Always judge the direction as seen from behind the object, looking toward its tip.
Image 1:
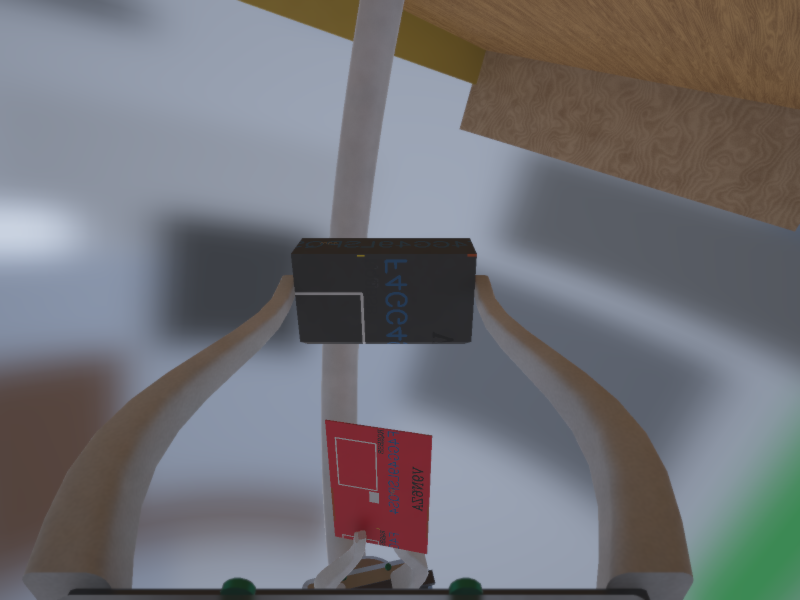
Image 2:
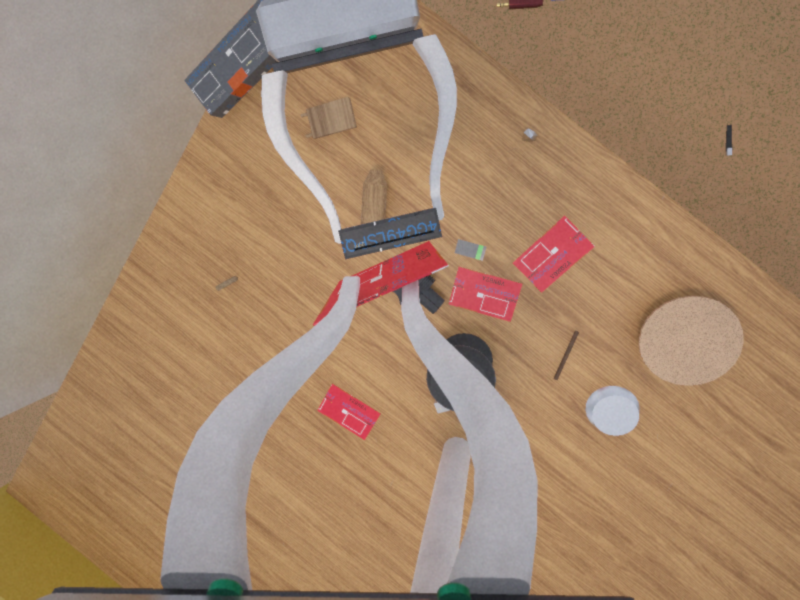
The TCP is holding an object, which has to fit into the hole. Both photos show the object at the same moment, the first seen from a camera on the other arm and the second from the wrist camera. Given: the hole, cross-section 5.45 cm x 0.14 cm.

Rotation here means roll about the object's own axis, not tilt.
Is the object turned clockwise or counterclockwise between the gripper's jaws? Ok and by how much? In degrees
counterclockwise, 26°
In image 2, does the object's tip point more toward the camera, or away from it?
away
